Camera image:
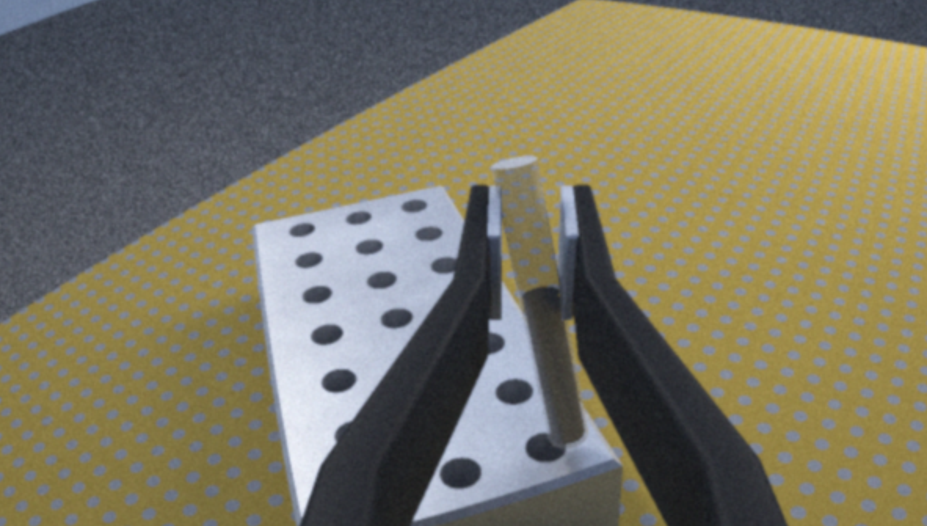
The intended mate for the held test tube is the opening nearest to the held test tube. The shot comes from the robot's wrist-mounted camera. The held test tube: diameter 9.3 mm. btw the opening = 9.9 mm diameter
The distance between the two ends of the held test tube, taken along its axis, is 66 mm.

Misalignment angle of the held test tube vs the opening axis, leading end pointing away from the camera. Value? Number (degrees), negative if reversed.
-14
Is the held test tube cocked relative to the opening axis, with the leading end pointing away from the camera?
No
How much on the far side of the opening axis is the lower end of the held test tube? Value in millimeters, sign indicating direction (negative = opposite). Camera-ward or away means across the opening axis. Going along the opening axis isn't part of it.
-1.8
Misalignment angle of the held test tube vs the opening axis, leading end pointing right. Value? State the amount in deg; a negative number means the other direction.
9
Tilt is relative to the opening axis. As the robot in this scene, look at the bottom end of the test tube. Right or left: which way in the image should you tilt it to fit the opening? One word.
left
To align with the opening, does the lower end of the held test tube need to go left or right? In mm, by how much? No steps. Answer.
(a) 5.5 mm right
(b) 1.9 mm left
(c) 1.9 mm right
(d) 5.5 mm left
d
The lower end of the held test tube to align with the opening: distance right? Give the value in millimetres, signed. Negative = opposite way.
-5.5
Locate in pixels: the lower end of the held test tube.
x=569, y=438
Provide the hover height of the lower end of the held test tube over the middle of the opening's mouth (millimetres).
5.0 mm
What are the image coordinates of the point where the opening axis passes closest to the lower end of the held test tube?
x=545, y=433
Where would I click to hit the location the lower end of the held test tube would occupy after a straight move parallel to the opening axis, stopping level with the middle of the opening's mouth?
x=569, y=452
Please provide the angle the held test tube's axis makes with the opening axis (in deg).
16°
